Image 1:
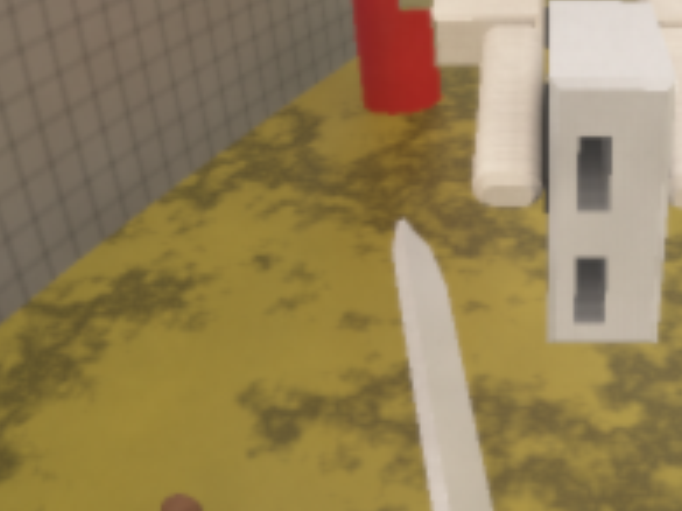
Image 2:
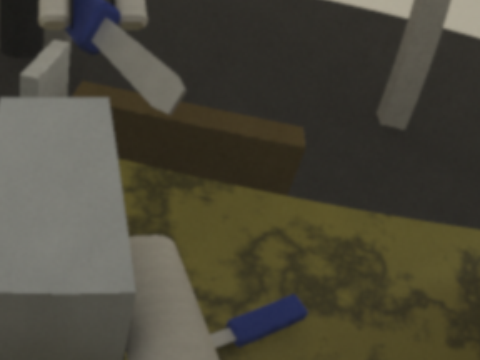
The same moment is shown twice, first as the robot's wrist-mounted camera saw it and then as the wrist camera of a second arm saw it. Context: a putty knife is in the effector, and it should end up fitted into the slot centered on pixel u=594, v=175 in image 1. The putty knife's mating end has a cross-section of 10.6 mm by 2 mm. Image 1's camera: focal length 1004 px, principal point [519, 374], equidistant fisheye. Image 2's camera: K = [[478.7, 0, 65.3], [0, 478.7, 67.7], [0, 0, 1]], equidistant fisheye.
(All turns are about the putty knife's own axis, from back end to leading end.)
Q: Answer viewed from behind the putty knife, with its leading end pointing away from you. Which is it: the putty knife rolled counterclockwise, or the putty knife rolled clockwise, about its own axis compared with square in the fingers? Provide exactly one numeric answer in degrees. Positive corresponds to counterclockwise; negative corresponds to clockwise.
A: 31
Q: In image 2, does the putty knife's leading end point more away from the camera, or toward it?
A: Toward
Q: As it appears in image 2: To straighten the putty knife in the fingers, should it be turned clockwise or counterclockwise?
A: Counterclockwise
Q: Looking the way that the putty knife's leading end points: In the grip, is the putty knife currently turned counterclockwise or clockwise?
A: Counterclockwise
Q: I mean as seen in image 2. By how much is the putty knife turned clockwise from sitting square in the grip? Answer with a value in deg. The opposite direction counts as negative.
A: 31
